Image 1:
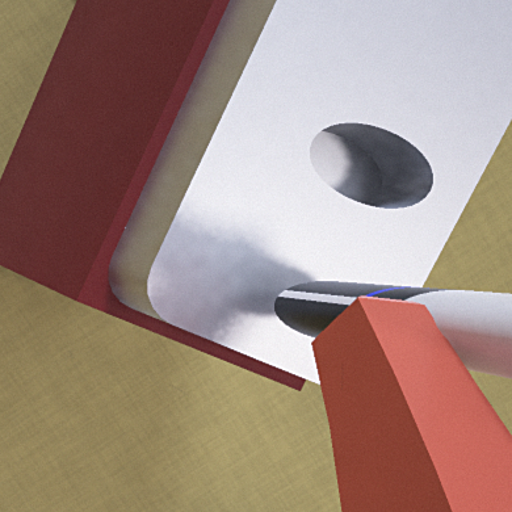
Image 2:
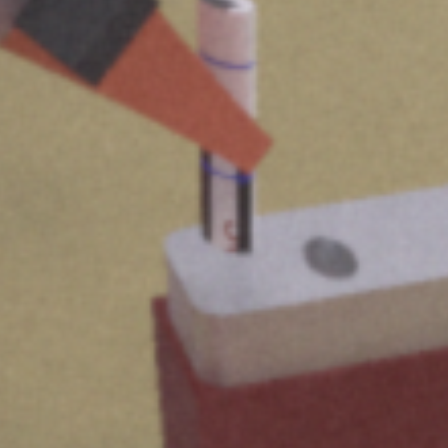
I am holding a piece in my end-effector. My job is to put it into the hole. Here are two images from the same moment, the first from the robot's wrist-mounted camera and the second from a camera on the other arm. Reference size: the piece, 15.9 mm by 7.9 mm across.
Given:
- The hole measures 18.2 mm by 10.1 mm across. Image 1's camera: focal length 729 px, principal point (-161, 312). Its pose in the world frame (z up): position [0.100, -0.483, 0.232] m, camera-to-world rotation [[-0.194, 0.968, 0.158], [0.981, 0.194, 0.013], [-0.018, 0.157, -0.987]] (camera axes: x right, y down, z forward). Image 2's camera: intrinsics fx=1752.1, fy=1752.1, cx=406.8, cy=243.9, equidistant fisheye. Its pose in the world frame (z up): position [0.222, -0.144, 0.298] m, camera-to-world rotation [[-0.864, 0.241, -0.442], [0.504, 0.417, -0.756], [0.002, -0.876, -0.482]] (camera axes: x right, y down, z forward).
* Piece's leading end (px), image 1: (335, 311)
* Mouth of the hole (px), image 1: (371, 166)
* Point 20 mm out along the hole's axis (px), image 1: (498, 158)
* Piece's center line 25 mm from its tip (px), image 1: (495, 333)
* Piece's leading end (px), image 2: (227, 239)
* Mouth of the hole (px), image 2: (330, 258)
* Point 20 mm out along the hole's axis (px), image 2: (328, 167)
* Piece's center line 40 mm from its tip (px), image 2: (225, 42)
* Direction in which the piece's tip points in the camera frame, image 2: [-0.03, 0.91, 0.42]
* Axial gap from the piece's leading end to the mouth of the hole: 7.8 mm
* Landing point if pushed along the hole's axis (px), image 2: (229, 274)
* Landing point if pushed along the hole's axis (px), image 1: (299, 302)

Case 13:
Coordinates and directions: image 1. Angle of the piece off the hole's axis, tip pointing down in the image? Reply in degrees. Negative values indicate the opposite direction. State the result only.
4

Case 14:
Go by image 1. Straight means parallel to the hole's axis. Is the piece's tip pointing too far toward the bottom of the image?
Yes

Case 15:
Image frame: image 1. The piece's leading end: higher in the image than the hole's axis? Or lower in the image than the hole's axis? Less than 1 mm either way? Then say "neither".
Lower

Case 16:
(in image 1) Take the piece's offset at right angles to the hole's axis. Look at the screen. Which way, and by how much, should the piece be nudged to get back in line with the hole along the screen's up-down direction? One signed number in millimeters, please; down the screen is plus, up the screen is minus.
-19.6 mm

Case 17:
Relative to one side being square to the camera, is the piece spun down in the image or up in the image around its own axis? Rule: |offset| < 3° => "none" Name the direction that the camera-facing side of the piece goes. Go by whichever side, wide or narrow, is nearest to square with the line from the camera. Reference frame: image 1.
none

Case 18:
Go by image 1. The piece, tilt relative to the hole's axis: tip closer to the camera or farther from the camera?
Farther

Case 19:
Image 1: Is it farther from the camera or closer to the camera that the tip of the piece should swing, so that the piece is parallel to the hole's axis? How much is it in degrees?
Closer, 2°

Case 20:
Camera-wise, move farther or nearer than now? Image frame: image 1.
Farther

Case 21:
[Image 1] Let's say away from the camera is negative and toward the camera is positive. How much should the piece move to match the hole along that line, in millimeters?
-6.3 mm

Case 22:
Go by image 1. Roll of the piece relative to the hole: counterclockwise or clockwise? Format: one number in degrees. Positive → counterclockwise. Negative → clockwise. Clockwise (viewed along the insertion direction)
15

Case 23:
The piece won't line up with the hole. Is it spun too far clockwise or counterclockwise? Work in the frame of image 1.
It's spun 15° too far counterclockwise.

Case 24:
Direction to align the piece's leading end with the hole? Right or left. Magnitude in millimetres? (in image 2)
Right, 20.0 mm

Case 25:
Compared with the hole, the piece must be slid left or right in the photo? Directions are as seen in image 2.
Right
